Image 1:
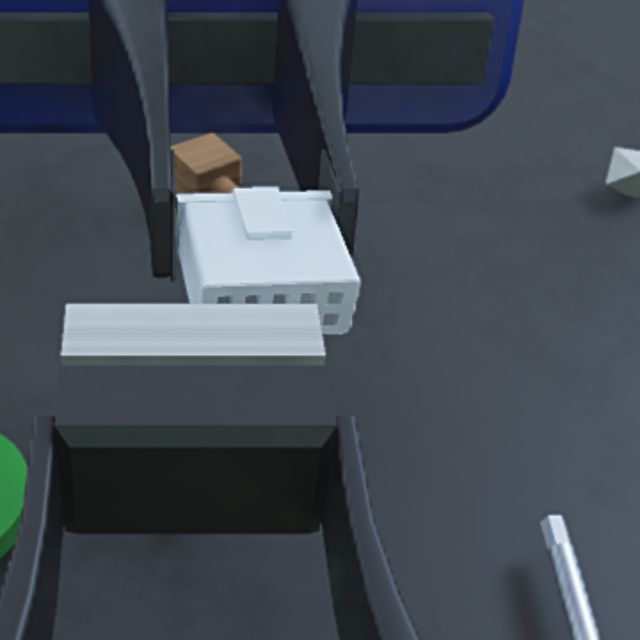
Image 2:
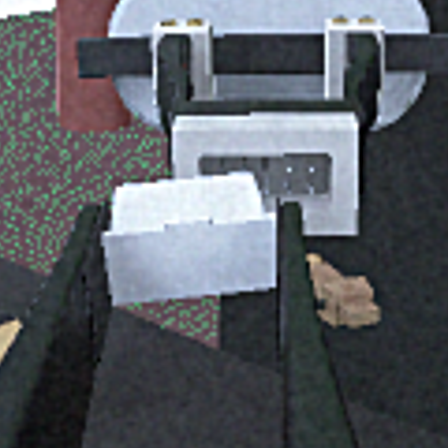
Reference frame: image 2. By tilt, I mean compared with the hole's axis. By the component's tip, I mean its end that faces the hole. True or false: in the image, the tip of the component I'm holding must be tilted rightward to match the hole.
True

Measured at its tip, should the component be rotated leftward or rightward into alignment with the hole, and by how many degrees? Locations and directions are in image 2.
Rightward, 7°

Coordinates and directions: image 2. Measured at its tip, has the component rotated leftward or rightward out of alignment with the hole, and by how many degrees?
Leftward, 7°

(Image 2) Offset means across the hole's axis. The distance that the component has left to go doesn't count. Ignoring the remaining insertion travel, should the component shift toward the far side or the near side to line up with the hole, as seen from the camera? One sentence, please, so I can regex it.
It should shift toward the near side.

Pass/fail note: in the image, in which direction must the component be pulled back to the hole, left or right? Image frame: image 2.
Right

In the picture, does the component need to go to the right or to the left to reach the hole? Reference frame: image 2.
It needs to go to the right.

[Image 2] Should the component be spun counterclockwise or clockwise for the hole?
Clockwise

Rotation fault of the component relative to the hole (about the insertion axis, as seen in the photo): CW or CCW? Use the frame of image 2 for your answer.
CCW

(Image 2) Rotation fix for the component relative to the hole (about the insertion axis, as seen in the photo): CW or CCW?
CW

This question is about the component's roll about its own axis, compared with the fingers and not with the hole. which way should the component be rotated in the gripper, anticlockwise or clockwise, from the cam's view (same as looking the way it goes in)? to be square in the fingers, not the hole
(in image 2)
clockwise

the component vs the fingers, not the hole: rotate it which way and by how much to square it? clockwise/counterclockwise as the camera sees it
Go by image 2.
clockwise, 3°
